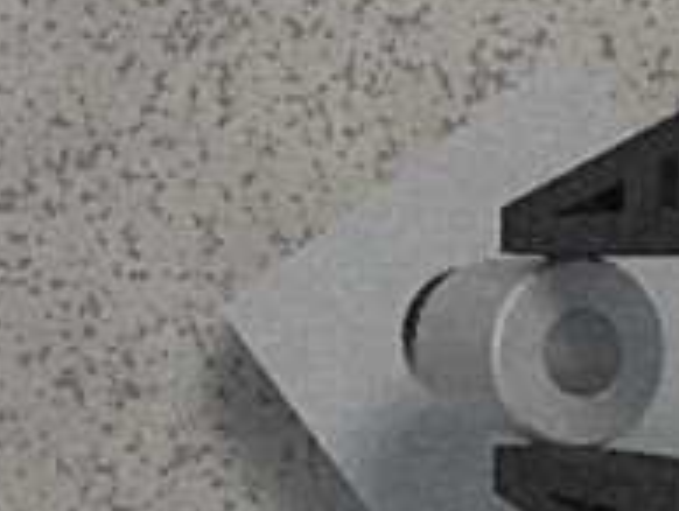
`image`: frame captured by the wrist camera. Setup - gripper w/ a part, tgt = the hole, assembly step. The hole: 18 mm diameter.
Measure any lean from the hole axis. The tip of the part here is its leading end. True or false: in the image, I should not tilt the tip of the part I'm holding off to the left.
True
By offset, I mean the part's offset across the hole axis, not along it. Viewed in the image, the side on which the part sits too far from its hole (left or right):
Left
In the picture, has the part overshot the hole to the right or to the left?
It has overshot to the left.
